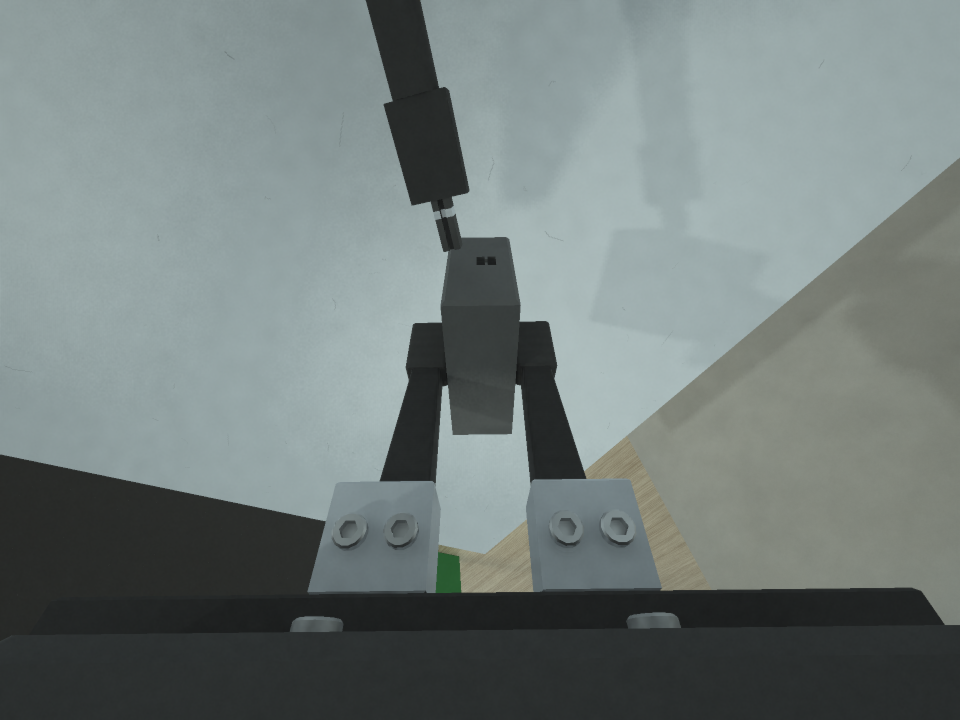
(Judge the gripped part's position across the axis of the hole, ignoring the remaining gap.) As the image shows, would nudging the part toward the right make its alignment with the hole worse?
No

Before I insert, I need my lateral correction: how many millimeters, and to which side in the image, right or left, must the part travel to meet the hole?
7.5 mm, right

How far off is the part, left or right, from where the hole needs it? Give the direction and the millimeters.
7.5 mm left

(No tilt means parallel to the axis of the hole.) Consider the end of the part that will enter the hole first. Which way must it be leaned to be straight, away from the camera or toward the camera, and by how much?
Away from the camera, 11°

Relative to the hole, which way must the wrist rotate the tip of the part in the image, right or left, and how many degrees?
Left, 11 degrees

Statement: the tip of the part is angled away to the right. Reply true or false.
true

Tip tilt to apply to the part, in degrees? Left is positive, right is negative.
+11°
